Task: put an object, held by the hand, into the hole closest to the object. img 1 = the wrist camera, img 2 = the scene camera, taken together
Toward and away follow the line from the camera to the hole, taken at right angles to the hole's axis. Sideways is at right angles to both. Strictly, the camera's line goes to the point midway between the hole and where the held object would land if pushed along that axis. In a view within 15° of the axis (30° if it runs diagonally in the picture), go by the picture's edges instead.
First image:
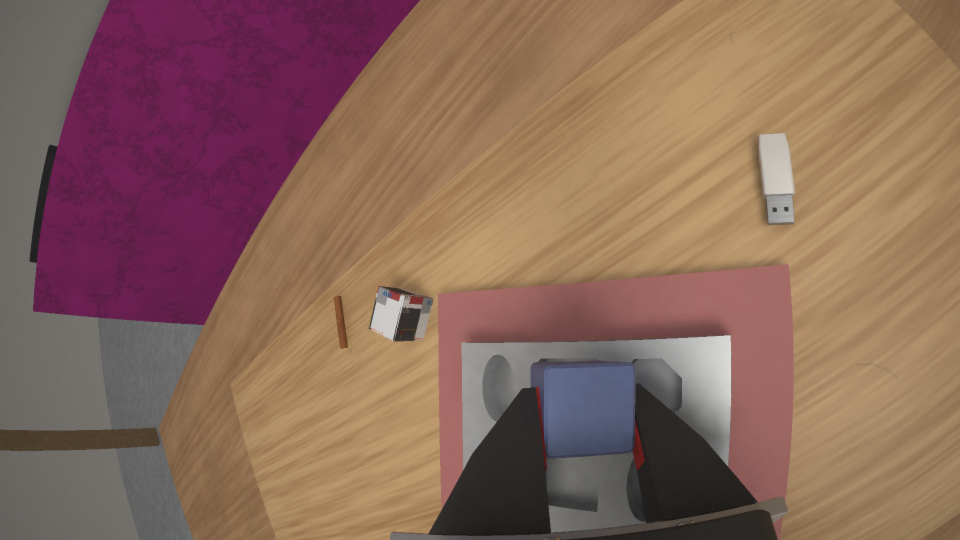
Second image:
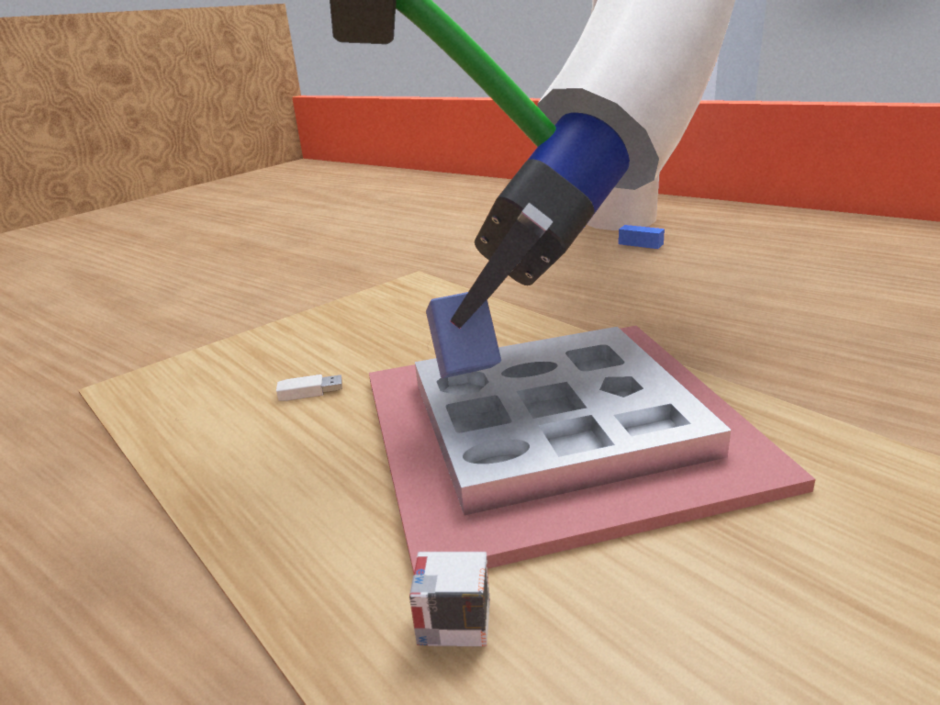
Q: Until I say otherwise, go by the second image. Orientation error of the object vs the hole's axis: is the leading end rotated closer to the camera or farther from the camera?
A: closer
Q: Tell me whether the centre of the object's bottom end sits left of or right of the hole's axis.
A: left
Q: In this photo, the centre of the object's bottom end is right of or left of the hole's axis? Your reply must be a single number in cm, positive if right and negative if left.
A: -0.20
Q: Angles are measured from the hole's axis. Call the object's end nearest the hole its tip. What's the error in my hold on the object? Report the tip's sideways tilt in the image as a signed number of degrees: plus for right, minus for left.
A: 8.3°
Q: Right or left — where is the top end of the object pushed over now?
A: It is pushed over to the left.
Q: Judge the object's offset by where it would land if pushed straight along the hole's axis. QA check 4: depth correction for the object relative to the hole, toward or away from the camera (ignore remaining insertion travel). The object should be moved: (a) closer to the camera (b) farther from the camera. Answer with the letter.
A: a
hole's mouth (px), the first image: (568, 391)
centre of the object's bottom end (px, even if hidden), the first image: (567, 398)
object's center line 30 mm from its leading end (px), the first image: (585, 408)
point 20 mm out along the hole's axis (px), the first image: (549, 398)
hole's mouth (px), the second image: (477, 413)
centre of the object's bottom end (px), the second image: (470, 370)
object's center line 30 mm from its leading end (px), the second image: (457, 313)
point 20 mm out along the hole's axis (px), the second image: (475, 379)
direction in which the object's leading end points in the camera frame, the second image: [0.22, 0.97, -0.09]
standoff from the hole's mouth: 2.08 cm
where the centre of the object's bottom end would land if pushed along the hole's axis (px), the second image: (473, 405)
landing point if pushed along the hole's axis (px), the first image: (585, 391)
